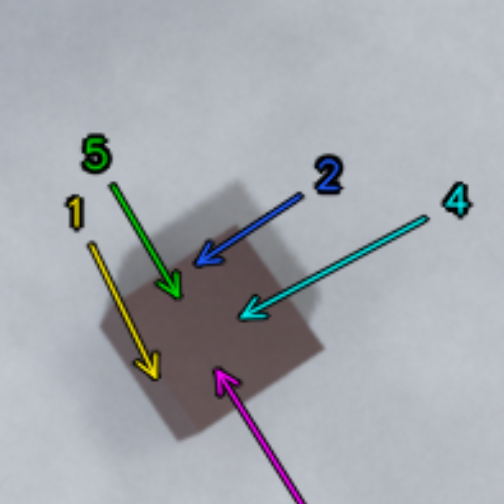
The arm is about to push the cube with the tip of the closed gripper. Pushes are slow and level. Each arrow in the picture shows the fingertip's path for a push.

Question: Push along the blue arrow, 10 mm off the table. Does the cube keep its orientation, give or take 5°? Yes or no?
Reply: No

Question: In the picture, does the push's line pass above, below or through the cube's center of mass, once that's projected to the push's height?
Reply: Above it

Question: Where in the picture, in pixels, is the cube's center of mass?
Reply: (206, 337)

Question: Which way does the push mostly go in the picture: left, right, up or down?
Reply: left
